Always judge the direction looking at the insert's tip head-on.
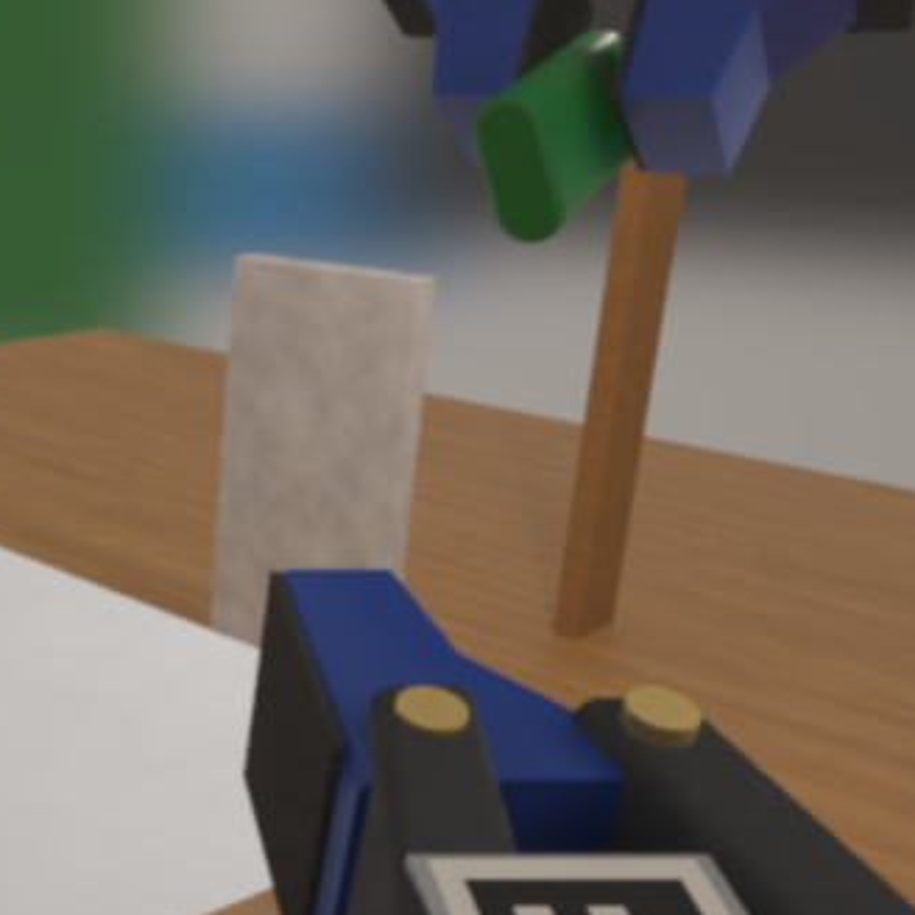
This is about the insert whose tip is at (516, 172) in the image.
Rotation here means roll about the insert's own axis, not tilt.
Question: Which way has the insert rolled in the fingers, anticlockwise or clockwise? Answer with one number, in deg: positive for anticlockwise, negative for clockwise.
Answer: 18

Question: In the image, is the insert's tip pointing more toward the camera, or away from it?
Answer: Toward
